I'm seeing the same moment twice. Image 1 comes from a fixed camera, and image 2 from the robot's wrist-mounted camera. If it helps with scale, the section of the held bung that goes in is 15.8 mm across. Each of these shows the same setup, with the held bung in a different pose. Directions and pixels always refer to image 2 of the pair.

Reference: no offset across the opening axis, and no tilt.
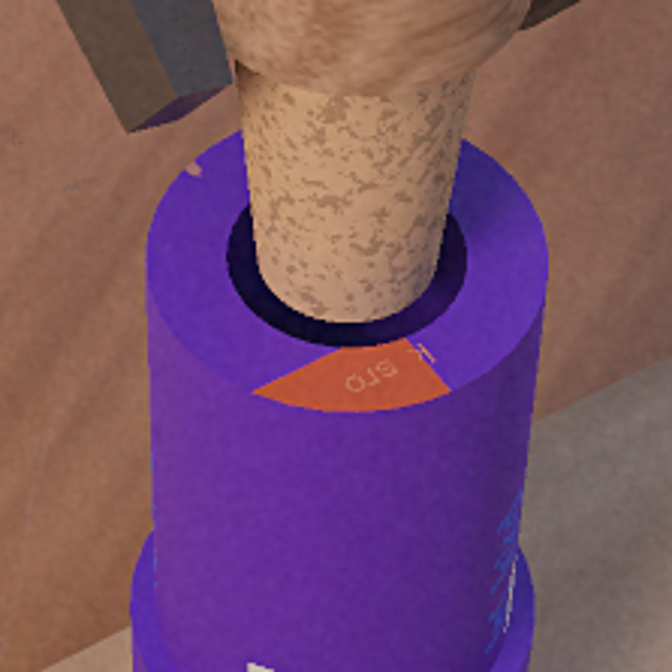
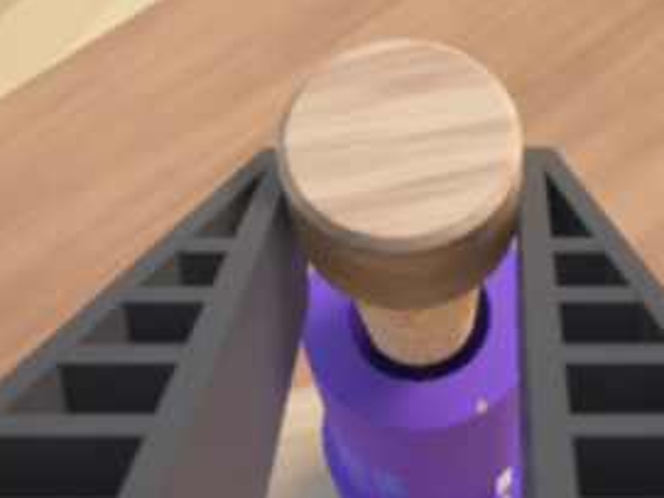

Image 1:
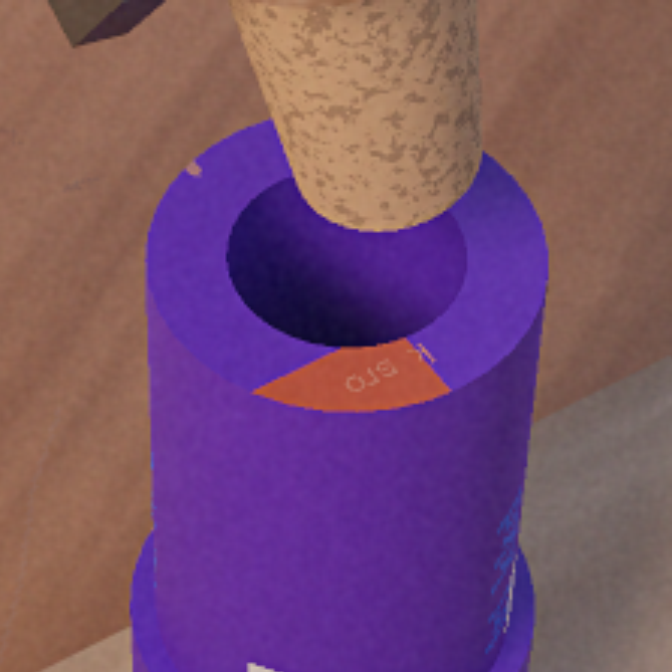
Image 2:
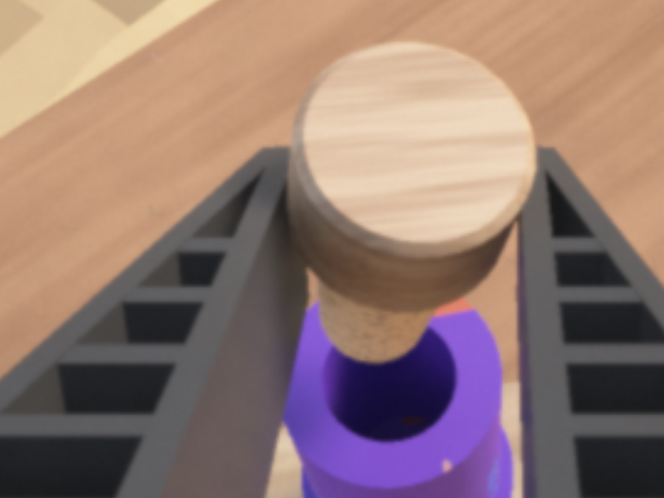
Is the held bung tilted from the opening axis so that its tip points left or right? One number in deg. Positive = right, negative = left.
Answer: -9.8
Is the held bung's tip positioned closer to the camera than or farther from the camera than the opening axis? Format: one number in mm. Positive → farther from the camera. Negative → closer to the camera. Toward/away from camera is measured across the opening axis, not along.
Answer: +4
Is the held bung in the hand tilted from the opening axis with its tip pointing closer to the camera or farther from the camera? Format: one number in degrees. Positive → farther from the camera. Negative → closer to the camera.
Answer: +2.6
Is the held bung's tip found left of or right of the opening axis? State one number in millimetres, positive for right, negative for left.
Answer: 0
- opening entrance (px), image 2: (389, 377)
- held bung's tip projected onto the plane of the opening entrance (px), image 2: (380, 351)

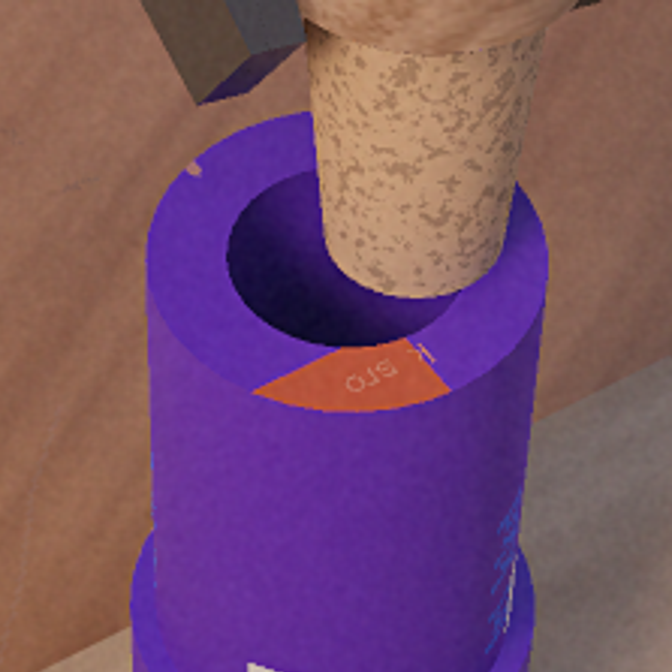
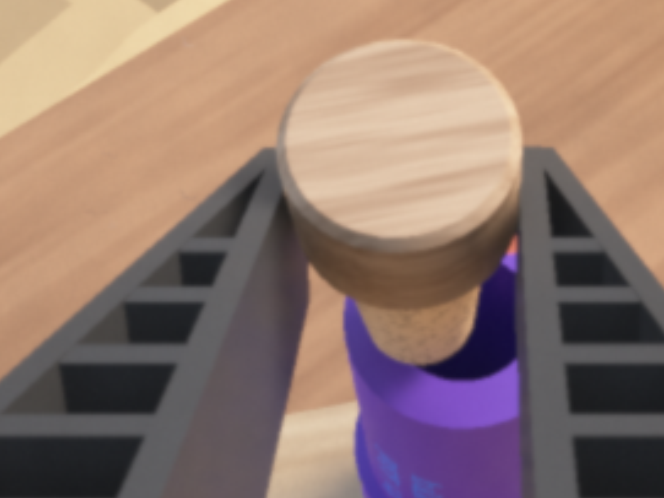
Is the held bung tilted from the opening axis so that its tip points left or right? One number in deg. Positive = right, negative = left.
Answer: +0.6
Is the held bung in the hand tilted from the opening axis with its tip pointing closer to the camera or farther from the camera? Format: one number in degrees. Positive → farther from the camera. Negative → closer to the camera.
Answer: +2.5
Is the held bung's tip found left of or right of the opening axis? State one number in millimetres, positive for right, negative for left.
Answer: -5
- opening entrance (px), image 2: (462, 315)
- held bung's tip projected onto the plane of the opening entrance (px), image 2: (419, 315)

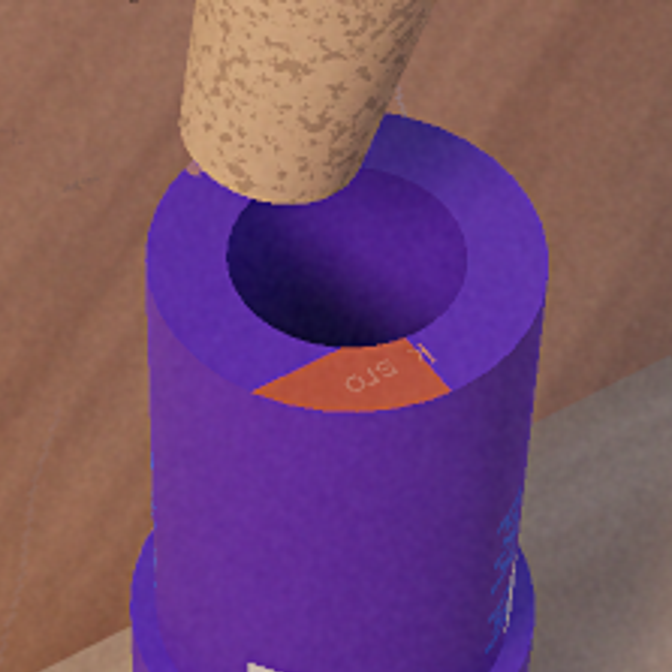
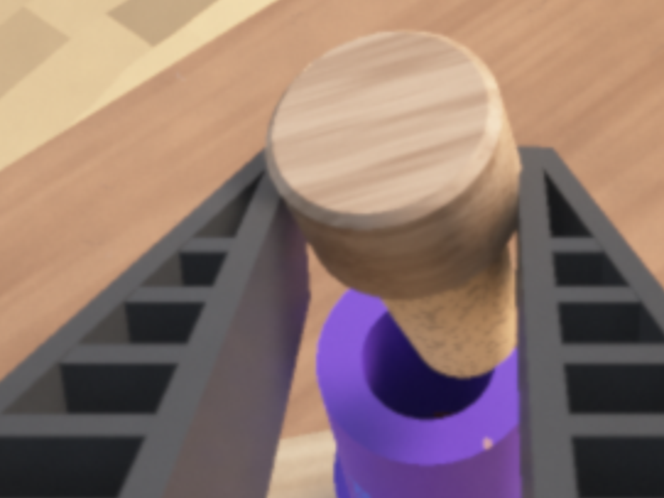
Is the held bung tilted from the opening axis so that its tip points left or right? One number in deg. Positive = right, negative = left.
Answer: +10.4
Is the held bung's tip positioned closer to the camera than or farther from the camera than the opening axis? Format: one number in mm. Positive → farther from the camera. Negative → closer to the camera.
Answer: -2
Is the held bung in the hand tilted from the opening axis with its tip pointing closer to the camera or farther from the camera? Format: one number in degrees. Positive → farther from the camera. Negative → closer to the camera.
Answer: -3.9
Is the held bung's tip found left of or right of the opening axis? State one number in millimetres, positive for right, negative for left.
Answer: +5
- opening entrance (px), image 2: (428, 357)
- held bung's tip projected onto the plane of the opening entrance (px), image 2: (469, 369)
